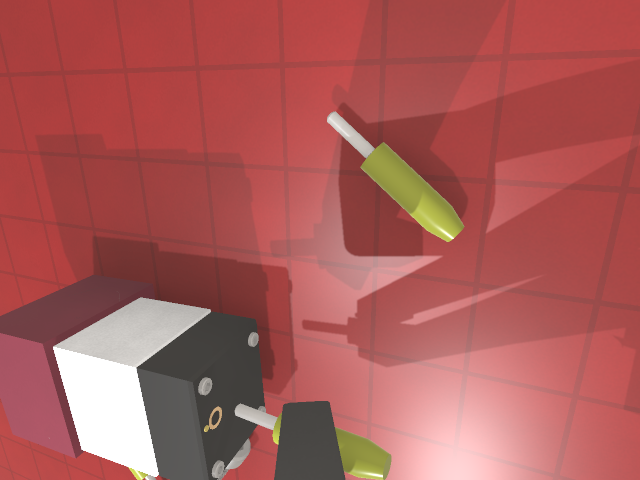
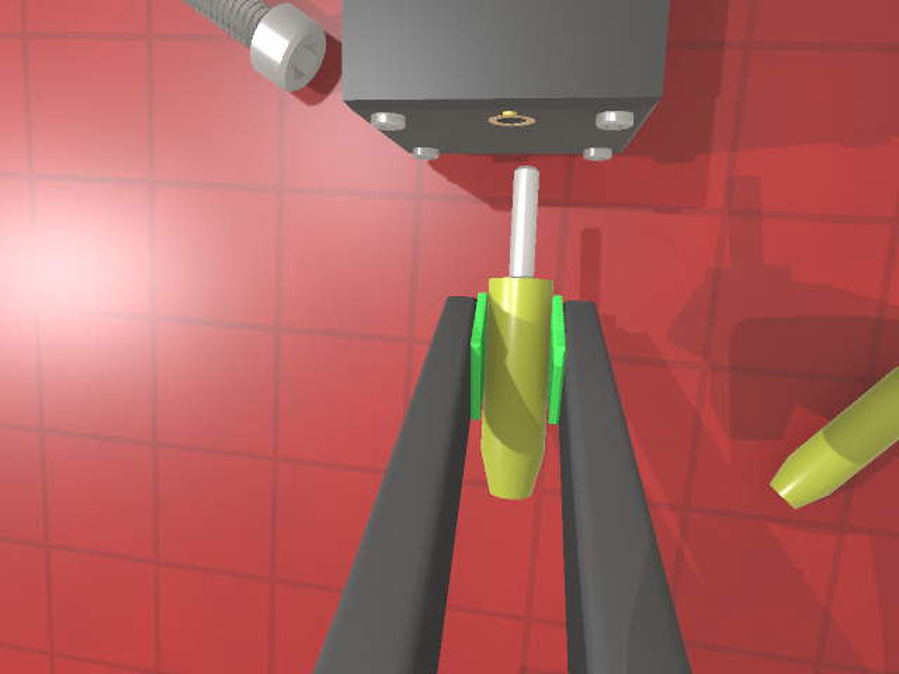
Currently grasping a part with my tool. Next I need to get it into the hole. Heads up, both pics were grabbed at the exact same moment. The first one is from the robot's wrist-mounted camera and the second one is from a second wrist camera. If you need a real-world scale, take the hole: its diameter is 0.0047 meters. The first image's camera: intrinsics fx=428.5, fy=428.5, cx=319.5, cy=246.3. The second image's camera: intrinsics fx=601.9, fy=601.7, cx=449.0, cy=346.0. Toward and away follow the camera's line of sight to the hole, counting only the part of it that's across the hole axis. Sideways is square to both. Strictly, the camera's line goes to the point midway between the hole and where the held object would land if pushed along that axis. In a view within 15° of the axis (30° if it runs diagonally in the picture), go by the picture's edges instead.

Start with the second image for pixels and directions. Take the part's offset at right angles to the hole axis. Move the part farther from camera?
No
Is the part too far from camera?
Yes
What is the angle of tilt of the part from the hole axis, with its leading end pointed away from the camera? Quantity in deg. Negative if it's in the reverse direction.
7
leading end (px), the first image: [237, 409]
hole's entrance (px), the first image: [215, 417]
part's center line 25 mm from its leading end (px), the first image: [301, 433]
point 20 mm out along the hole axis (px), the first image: [268, 432]
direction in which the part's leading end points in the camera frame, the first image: [-0.87, -0.12, 0.47]
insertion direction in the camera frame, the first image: [-0.92, -0.09, 0.37]
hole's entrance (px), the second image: [511, 120]
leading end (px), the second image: [526, 168]
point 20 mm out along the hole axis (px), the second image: [506, 252]
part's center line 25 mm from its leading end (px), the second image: [519, 323]
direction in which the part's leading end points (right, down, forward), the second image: [0.05, -1.00, -0.04]
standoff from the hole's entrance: 0.0066 m
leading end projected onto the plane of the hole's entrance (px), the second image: [528, 125]
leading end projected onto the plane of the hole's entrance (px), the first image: [220, 404]
